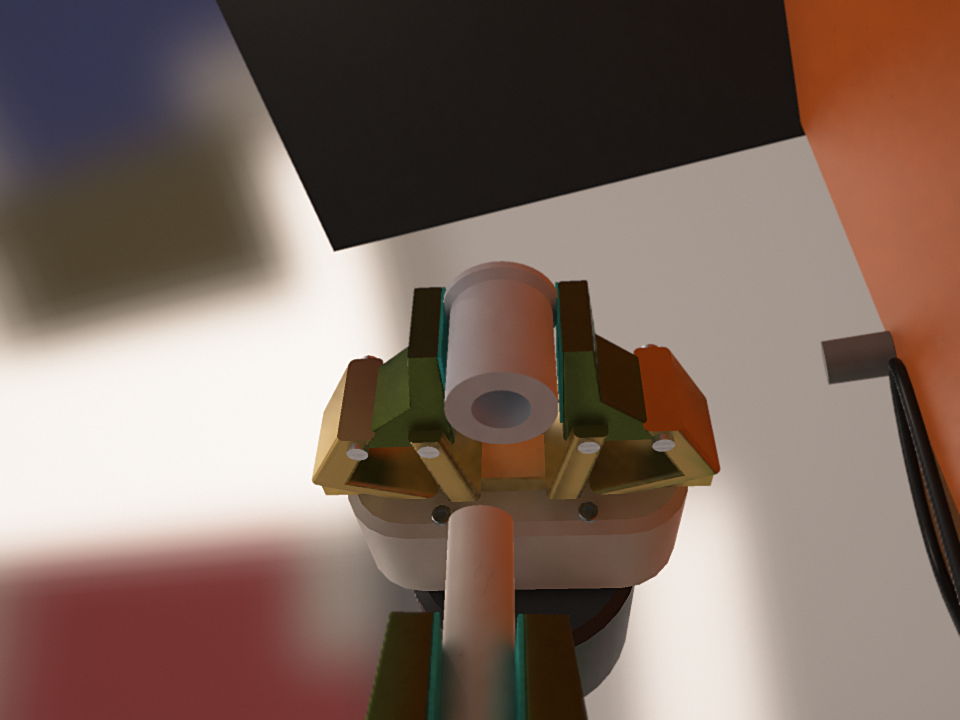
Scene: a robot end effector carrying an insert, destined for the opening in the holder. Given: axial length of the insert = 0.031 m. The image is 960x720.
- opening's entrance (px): (501, 409)
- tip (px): (481, 522)
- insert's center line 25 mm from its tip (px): (477, 692)
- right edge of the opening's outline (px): (531, 410)
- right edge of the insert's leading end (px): (513, 523)
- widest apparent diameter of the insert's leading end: 64 px
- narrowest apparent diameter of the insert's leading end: 34 px
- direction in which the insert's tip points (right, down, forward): [0.02, -0.73, 0.68]
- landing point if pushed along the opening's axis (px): (483, 398)
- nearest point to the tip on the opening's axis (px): (501, 533)
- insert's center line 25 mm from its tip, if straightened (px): (477, 692)
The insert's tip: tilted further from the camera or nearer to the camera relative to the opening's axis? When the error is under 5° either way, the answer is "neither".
neither
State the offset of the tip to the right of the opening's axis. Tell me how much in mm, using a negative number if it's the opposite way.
-3.1
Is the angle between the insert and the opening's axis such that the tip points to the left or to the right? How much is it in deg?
0°
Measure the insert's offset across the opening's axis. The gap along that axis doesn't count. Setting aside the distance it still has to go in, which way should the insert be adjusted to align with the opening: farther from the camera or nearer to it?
Farther
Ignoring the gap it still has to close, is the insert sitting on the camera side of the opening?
Yes
